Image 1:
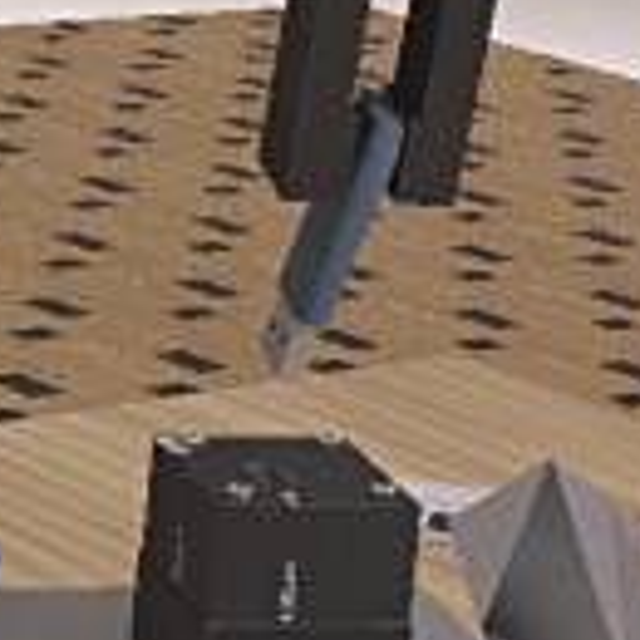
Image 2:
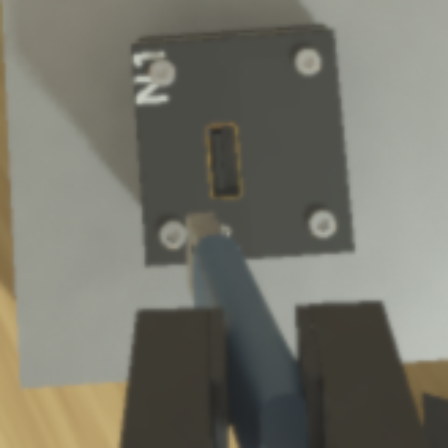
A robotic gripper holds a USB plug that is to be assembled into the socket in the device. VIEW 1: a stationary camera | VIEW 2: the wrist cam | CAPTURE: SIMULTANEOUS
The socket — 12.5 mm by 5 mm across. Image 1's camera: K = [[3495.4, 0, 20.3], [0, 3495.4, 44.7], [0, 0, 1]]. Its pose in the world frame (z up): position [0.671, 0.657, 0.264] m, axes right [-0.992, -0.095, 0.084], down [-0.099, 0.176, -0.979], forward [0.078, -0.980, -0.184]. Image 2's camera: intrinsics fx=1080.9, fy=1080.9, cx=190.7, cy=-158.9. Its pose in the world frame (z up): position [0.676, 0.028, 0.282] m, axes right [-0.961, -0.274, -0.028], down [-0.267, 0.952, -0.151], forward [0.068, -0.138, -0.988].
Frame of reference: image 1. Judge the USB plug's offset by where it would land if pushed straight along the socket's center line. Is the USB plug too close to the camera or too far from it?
Too close
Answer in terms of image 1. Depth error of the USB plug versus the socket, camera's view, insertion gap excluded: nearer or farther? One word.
nearer
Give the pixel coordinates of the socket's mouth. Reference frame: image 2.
(223, 161)
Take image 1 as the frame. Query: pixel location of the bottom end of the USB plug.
(278, 363)
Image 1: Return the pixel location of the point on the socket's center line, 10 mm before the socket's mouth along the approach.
(276, 420)
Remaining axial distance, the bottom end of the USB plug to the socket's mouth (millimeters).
23.5 mm
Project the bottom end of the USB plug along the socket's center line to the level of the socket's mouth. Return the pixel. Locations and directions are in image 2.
(203, 220)
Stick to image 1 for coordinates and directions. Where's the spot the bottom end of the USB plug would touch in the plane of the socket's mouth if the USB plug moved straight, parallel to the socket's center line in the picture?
(265, 491)
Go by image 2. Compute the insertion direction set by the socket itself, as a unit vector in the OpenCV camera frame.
[0.03, 0.15, 0.99]
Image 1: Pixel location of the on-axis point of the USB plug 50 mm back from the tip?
(380, 112)
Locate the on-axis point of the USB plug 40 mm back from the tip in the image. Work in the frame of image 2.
(261, 393)
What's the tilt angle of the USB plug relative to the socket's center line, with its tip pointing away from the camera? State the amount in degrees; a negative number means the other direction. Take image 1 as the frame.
9
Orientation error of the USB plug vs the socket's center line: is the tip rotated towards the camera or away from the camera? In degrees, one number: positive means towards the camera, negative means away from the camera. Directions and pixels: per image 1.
-9
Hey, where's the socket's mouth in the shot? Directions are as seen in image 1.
(271, 473)
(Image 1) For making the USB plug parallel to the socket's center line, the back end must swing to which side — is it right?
No
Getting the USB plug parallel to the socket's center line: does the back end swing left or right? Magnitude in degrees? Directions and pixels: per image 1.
Left, 15°
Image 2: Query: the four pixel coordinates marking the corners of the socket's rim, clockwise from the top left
(207, 127), (234, 125), (240, 196), (212, 198)
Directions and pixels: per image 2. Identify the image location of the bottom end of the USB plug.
(200, 249)
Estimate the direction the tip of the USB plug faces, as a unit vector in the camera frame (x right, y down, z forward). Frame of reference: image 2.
[-0.18, -0.07, 0.98]
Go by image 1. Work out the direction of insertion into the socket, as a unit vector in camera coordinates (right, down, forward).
[-0.08, 0.98, 0.18]
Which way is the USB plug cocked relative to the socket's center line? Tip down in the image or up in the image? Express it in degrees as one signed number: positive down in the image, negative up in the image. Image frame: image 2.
-13
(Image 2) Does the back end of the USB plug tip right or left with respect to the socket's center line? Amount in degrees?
Right, 12°
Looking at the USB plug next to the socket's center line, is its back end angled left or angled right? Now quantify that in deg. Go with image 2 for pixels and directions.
Right, 12°
